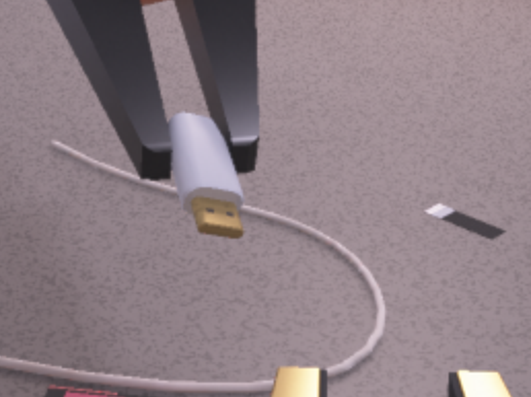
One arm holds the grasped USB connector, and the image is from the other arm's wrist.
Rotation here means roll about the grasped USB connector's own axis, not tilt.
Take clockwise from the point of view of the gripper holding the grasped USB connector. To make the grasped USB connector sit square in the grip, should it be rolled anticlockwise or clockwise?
clockwise
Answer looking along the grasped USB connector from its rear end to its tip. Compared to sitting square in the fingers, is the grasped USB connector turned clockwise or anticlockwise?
anticlockwise
